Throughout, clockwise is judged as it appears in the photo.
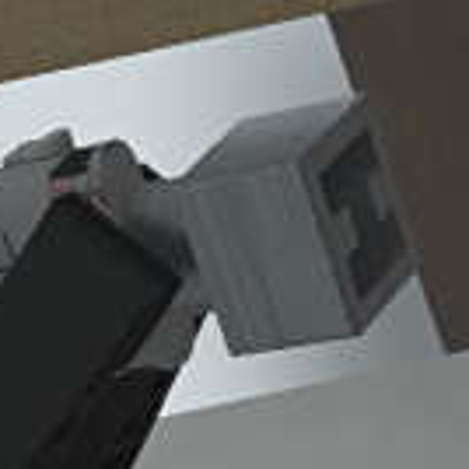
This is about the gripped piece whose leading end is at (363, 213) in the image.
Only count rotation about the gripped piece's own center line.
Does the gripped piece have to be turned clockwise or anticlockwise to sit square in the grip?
Clockwise
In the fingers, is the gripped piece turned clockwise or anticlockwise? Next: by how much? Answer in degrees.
11° anticlockwise
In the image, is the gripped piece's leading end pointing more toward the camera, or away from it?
Toward
